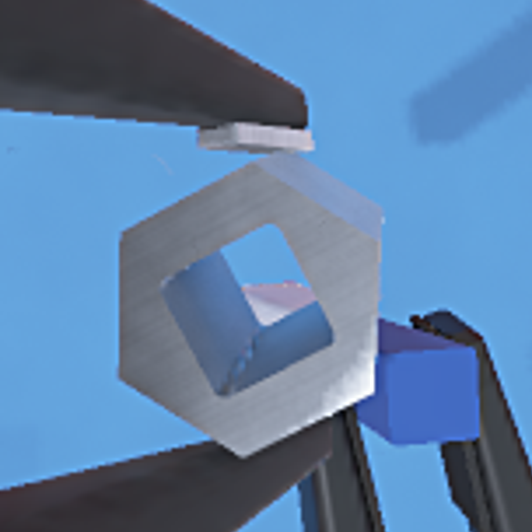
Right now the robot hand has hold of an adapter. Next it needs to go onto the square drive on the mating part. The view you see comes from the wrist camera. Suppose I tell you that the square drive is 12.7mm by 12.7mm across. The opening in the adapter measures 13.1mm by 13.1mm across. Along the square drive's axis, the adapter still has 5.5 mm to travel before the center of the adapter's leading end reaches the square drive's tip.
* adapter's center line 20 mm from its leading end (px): (269, 280)
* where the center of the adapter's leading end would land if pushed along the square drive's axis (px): (276, 258)
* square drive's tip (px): (433, 396)
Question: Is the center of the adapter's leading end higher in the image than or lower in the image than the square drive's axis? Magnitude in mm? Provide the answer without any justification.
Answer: 18.9 mm higher
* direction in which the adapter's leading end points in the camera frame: [0.09, -0.15, 0.98]
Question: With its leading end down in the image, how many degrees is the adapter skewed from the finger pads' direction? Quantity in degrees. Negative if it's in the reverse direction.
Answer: -7.0
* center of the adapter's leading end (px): (283, 260)
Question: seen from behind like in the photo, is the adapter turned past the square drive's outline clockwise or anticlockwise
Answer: anticlockwise
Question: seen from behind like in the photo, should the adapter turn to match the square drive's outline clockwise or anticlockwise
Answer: clockwise
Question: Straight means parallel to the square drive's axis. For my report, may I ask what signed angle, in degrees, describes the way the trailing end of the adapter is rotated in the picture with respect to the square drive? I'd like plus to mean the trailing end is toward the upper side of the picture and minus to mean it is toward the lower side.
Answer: -4.5°
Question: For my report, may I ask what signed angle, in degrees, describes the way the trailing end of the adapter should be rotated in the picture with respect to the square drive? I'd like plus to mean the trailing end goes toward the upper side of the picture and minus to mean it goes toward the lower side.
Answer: +4.5°
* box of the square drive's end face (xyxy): [385, 346, 480, 446]
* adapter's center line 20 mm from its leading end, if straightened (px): (313, 266)
